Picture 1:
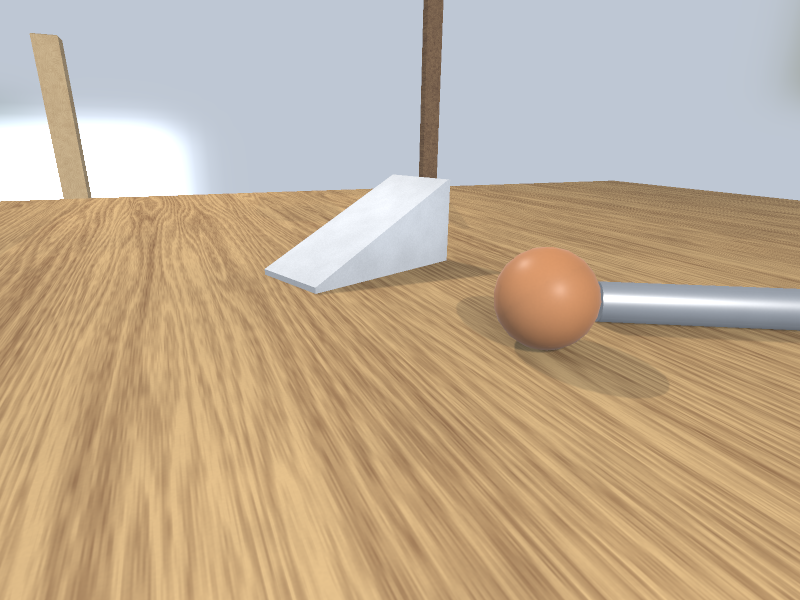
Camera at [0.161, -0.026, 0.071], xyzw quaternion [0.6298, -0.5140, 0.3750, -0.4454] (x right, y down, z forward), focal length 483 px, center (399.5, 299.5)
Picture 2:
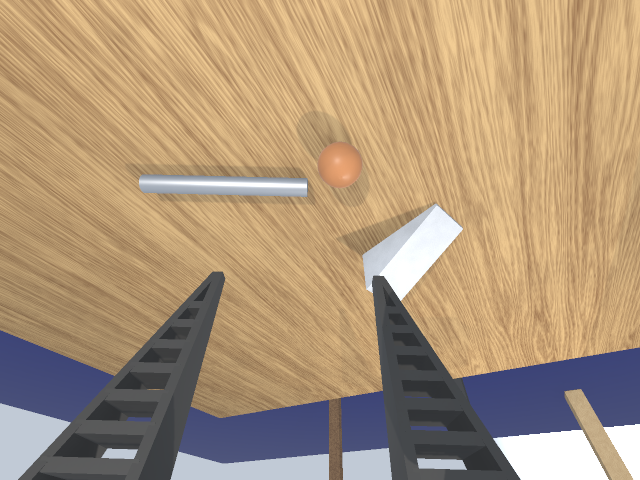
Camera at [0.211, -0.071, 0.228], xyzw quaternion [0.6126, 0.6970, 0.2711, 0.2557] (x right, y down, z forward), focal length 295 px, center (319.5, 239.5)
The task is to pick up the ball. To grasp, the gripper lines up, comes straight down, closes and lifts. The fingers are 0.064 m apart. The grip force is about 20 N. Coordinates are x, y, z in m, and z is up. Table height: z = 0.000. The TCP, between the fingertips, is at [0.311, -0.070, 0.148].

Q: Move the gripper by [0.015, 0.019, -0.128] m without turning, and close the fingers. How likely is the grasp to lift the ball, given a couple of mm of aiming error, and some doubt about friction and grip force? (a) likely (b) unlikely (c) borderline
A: a

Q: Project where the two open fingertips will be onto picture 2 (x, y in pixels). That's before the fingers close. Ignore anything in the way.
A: [293, 163] and [374, 164]
